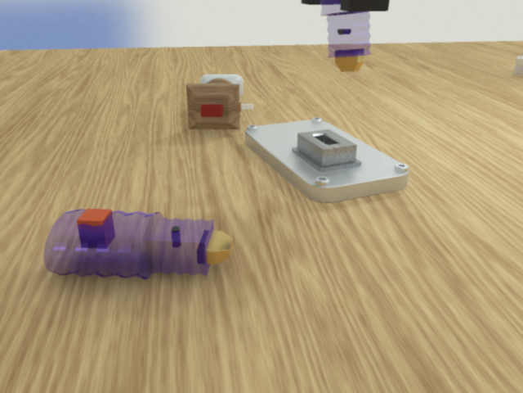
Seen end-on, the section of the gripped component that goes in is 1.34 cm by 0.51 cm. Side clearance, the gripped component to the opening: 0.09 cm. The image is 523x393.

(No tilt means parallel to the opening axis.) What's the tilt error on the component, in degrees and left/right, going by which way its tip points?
6° right
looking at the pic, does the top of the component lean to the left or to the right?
left
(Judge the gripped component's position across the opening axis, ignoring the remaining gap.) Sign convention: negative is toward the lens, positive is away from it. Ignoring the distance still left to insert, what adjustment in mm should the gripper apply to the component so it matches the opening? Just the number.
-11
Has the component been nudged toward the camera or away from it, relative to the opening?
Away from it
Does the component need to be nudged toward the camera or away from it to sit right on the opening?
Toward it
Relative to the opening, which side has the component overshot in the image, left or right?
Right
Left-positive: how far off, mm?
-9 mm
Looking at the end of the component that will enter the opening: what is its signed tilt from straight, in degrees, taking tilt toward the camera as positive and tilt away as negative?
8°
